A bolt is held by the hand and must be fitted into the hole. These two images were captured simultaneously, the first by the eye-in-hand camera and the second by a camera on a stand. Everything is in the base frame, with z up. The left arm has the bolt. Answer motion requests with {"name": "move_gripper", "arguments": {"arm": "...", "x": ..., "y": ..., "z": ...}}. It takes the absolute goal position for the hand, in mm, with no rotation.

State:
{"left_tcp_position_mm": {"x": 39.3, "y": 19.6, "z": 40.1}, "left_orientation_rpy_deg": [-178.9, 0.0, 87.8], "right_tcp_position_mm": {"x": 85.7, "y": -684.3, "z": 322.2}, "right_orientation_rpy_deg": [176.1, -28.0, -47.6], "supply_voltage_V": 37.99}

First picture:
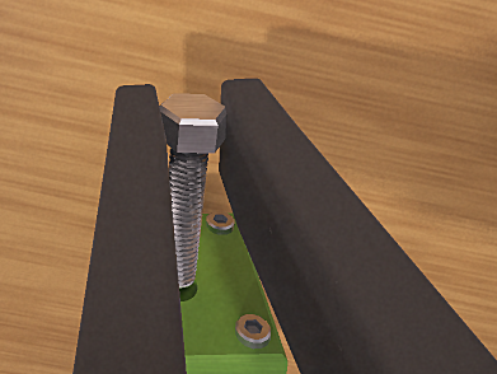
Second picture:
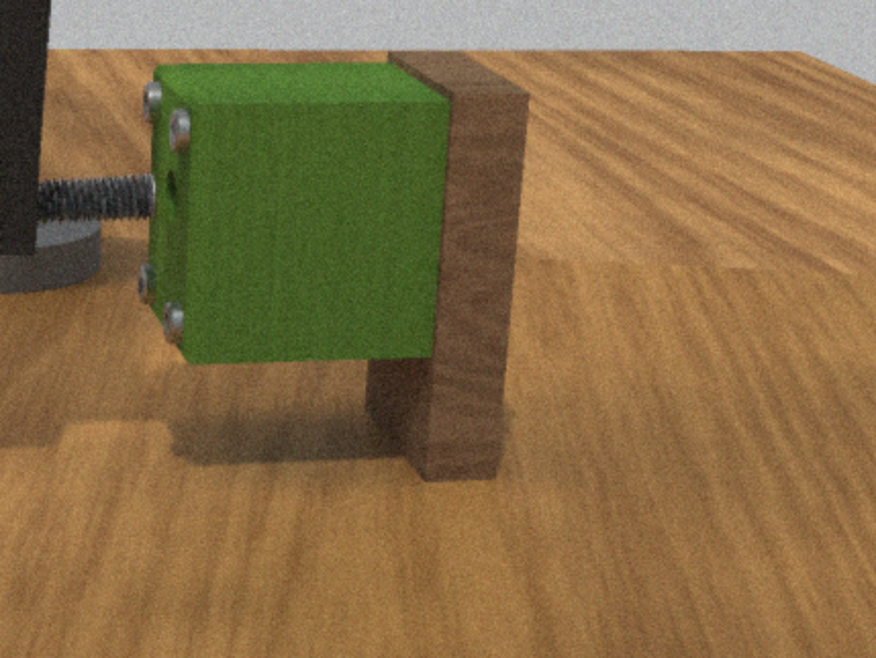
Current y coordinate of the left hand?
19.6
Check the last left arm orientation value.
[-178.9, 0.0, 87.8]
